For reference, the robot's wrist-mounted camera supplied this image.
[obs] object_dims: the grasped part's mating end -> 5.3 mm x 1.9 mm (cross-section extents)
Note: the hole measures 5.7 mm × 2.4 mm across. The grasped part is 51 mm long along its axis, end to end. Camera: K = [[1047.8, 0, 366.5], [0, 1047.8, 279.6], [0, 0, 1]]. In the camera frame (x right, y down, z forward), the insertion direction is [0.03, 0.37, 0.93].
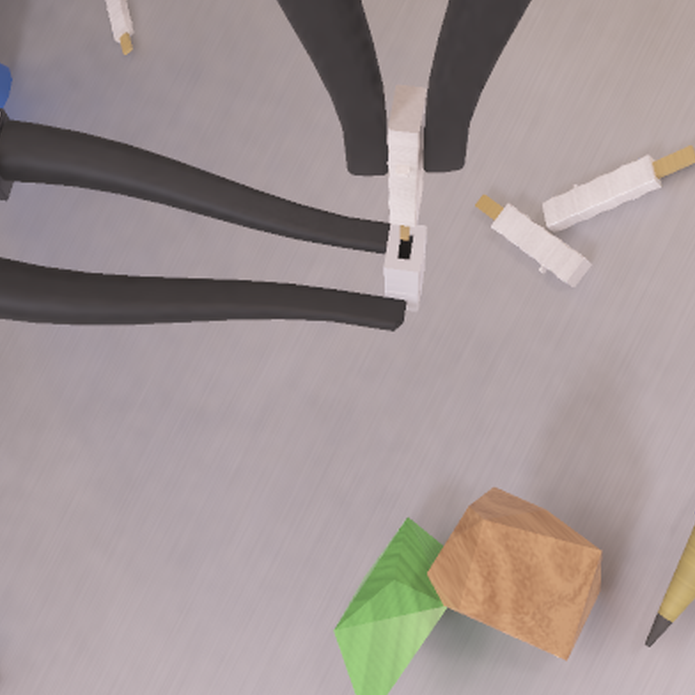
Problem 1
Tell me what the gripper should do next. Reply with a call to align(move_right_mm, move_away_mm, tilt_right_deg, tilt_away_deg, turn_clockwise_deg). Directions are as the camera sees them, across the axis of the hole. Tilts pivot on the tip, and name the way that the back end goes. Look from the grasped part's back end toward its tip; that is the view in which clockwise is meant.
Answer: align(0.0, 0.1, 0, 0, 0)

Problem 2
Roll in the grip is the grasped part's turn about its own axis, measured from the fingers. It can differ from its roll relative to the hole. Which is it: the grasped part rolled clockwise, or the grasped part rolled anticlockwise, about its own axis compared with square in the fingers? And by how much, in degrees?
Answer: 11 degrees clockwise

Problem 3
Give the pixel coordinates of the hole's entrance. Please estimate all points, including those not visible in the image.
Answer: [405, 246]

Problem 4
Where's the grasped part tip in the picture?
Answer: [405, 229]

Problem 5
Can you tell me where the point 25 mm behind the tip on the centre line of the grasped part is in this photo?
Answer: [406, 177]

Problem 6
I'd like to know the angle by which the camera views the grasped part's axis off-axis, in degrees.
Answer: 24

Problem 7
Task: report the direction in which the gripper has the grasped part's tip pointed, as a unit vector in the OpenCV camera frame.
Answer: [0.03, 0.37, 0.93]

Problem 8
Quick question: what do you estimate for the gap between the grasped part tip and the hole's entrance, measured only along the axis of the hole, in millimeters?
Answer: 9.8

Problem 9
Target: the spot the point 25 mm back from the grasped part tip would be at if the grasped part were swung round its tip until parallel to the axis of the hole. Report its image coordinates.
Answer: [406, 177]

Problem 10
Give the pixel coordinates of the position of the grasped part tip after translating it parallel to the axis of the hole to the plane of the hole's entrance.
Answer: [405, 247]

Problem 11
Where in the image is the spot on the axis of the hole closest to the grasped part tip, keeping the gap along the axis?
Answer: [405, 228]
